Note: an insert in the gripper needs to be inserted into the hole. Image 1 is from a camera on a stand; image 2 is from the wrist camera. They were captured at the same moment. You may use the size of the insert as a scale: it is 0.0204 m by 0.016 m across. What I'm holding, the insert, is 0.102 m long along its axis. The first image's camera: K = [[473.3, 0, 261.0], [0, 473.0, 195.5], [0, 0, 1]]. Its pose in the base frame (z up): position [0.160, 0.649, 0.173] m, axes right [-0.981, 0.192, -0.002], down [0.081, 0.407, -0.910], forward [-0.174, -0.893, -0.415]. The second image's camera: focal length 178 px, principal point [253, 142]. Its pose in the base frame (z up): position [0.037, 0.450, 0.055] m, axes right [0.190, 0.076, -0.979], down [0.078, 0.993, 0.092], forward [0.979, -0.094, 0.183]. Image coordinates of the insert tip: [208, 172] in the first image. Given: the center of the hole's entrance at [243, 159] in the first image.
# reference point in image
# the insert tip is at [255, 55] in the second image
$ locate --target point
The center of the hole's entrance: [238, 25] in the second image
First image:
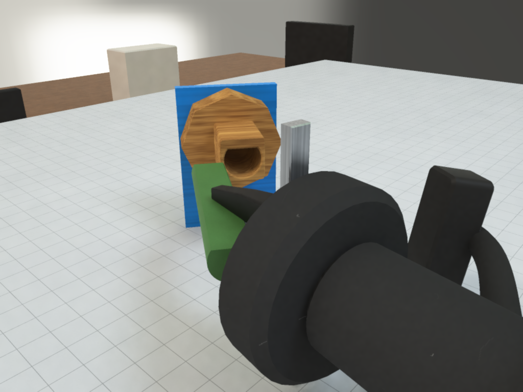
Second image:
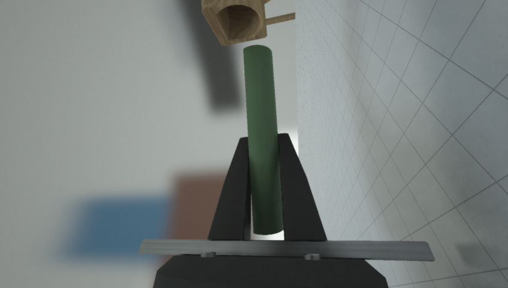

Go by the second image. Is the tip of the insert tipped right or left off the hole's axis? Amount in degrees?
1° right
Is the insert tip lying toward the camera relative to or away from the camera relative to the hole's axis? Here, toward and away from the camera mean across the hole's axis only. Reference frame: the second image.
Away
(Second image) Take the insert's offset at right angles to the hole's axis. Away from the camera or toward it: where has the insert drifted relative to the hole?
Away from it
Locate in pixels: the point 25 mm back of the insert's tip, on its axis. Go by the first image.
[213, 188]
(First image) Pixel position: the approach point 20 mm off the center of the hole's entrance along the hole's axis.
[248, 171]
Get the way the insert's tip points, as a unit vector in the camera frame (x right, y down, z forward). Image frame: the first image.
[-0.19, -0.39, 0.90]
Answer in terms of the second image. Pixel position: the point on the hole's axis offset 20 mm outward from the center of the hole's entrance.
[240, 63]
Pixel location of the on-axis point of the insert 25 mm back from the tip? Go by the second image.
[258, 94]
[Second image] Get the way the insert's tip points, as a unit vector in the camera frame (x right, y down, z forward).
[-0.06, -0.99, 0.09]
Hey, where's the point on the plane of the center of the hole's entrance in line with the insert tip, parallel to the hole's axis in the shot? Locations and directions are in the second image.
[255, 48]
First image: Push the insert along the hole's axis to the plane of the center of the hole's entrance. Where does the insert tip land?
[208, 170]
